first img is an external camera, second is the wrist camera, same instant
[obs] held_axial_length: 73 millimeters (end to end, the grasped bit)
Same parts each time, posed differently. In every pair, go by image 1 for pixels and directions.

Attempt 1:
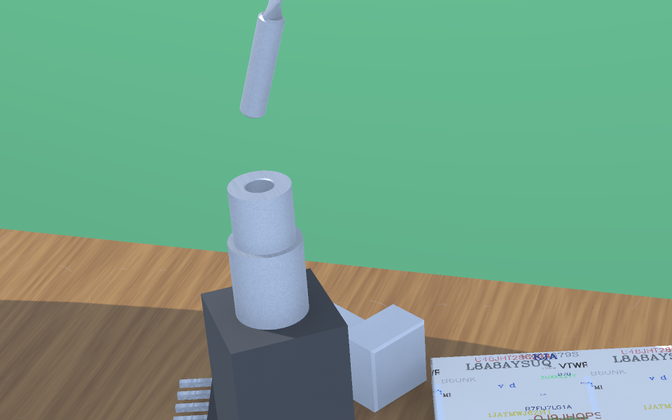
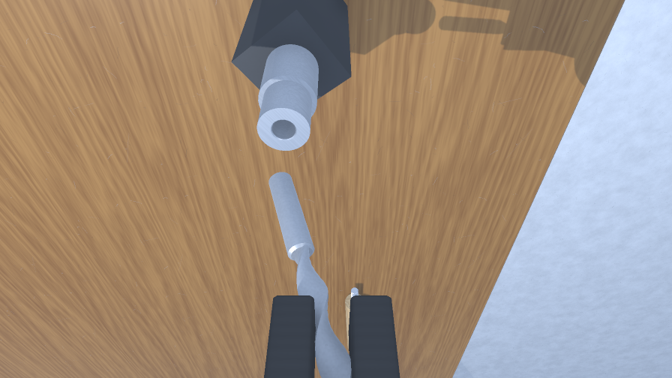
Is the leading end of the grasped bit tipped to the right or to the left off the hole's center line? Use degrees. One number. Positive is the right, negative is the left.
-15.3
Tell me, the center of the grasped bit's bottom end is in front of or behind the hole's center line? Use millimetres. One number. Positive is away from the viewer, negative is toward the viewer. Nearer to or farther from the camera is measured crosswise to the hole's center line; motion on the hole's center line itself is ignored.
-1.6
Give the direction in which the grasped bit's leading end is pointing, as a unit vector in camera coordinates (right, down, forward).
[-0.21, 0.82, 0.53]

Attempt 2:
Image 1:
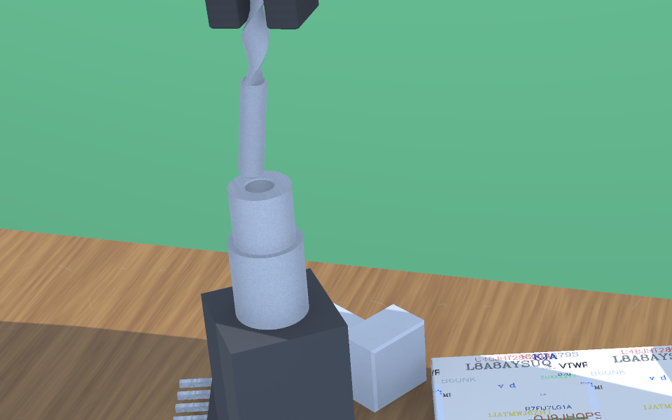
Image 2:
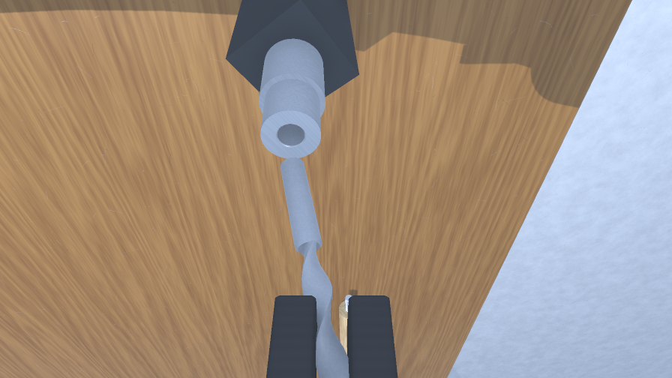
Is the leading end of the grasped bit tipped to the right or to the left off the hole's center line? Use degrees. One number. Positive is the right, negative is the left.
-6.6
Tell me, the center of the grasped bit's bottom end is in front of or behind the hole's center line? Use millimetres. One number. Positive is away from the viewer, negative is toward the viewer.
-5.3
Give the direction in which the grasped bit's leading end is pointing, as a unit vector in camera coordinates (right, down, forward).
[-0.06, 0.80, 0.60]

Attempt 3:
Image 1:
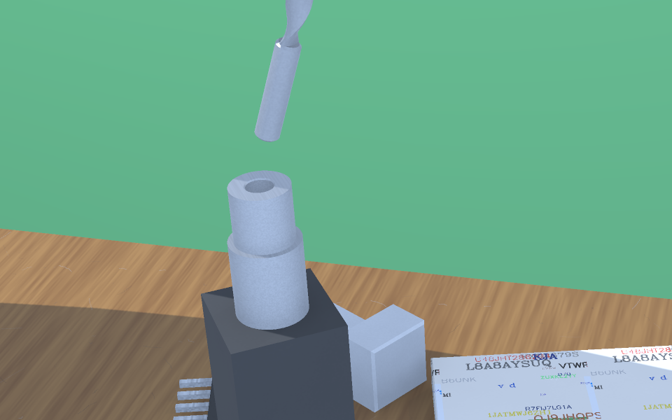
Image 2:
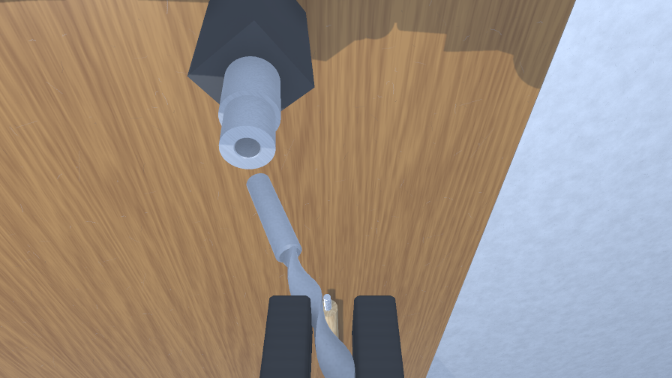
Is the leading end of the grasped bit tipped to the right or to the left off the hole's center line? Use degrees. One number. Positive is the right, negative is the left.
-16.3
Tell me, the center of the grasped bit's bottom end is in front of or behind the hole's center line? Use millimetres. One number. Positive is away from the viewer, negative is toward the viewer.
-1.6
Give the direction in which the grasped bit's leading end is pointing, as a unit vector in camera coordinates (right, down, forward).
[-0.23, 0.80, 0.55]

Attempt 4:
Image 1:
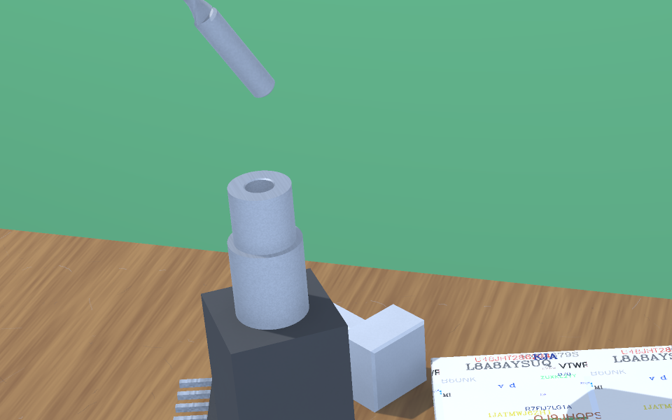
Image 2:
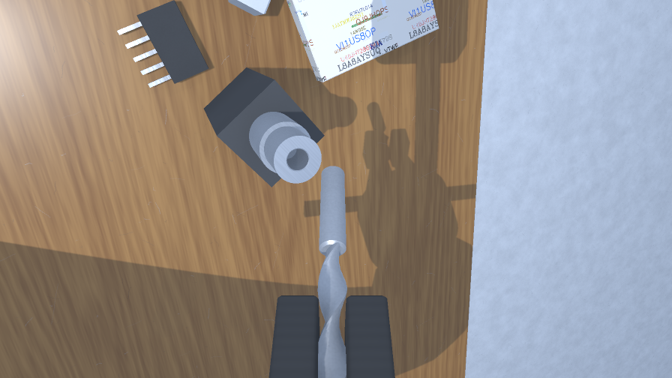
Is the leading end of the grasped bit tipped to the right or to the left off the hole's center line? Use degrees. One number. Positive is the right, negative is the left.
28.0
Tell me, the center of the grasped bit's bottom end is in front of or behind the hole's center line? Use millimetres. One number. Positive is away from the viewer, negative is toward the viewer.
1.6
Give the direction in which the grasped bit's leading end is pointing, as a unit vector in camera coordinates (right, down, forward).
[0.50, 0.59, 0.63]

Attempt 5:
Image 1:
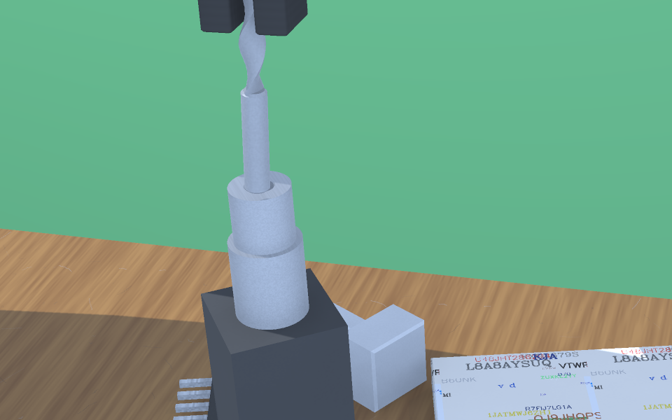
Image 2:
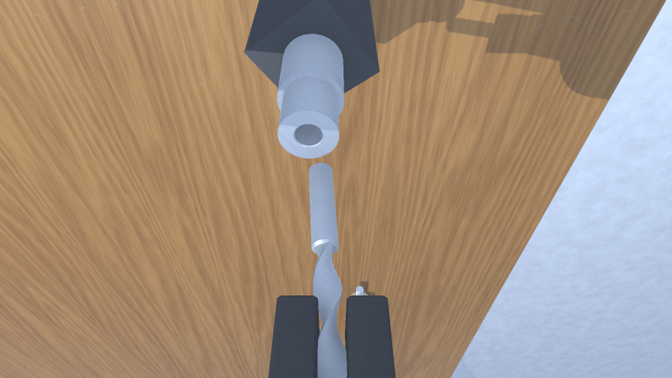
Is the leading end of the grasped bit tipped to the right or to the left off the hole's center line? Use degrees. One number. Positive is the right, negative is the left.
-3.5
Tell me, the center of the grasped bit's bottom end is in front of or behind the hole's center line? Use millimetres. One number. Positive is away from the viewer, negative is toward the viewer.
-11.3
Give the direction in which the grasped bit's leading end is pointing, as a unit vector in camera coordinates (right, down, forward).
[0.00, 0.87, 0.49]
